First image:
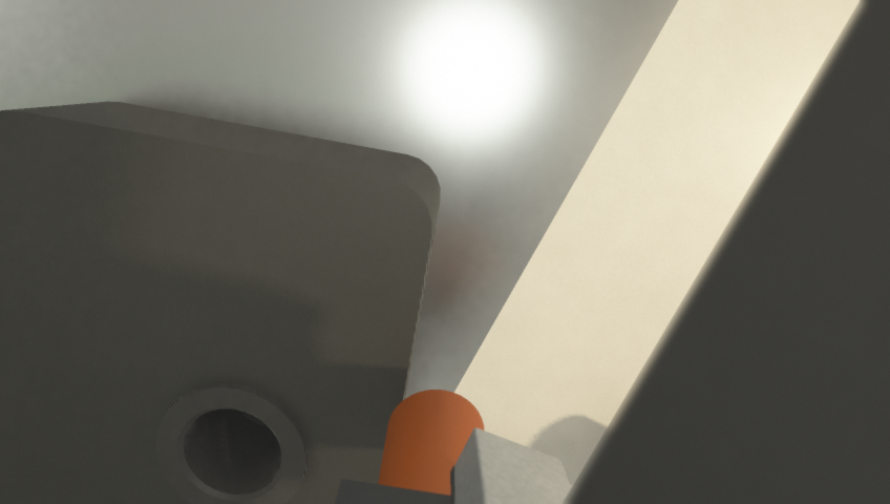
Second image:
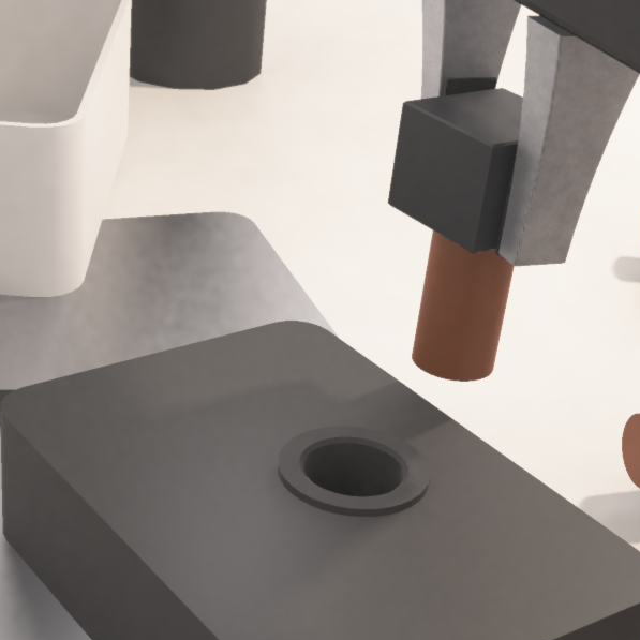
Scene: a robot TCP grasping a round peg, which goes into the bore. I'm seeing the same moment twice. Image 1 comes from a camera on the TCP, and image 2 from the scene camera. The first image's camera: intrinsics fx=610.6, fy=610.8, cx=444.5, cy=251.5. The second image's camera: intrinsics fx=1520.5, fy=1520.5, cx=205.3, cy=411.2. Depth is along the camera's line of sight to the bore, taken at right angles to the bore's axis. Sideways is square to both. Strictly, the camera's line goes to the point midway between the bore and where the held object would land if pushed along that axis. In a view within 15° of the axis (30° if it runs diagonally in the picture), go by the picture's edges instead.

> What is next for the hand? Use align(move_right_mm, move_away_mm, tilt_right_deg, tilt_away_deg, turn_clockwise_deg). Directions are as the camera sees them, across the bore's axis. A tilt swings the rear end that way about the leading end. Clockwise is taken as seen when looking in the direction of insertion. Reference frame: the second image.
align(-18.0, -40.9, -2, -1, 0)
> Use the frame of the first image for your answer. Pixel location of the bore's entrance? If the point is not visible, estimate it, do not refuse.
[230, 455]
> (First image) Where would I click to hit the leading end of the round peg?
[436, 432]
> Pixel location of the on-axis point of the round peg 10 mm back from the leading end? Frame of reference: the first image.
[434, 465]
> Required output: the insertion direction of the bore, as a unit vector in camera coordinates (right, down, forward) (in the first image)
[0.04, -0.28, 0.96]
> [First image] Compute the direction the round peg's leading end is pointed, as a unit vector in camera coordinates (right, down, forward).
[0.01, -0.29, 0.96]
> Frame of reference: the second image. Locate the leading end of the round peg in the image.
[452, 361]
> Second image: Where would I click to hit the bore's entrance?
[353, 465]
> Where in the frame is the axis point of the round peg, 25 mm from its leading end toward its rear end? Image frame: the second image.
[471, 261]
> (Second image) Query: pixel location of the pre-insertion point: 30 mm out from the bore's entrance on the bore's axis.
[369, 339]
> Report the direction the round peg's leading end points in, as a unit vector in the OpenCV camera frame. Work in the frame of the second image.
[-0.08, 0.86, 0.50]
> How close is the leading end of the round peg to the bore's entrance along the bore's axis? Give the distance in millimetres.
5.6 mm
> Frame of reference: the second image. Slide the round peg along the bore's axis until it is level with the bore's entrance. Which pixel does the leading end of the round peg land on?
[449, 382]
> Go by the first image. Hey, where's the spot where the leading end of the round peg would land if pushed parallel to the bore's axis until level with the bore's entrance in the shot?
[437, 416]
